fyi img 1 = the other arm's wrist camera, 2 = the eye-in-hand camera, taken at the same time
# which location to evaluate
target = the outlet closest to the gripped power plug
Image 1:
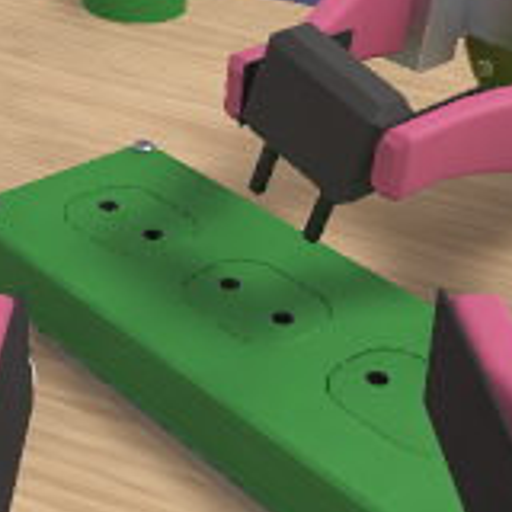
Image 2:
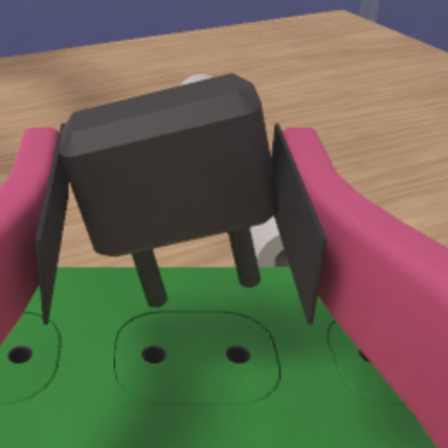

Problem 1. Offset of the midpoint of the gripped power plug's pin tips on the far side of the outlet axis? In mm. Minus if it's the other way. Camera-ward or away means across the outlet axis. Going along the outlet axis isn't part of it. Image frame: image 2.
-6.1
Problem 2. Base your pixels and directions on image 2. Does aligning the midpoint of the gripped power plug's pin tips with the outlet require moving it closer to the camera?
No
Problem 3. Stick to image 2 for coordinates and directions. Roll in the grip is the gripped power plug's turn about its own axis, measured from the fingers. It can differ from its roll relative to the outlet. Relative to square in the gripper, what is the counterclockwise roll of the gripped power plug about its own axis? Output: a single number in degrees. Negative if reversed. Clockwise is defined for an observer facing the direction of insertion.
2
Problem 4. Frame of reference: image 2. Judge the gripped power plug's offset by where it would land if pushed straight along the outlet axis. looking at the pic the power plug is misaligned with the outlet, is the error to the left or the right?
to the right
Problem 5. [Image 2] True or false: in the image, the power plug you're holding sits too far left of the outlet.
False
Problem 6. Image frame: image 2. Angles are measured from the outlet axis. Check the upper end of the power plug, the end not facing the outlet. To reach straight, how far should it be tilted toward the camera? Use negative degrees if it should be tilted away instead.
-3°
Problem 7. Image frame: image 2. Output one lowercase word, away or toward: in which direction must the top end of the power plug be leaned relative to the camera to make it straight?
away
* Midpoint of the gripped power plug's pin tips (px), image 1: [282, 213]
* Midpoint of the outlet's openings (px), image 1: [255, 300]
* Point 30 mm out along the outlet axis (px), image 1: [268, 195]
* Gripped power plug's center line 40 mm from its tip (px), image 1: [340, 74]
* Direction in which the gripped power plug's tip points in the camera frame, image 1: [-0.24, 0.63, 0.74]
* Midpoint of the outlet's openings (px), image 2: [196, 354]
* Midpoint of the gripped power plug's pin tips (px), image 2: [203, 292]
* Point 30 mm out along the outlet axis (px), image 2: [202, 245]
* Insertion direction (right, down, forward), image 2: [0.00, 0.86, 0.50]
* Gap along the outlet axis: 22.9 mm
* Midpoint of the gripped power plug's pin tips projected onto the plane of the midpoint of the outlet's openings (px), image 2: [198, 374]
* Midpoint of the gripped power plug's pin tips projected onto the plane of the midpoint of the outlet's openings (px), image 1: [272, 291]
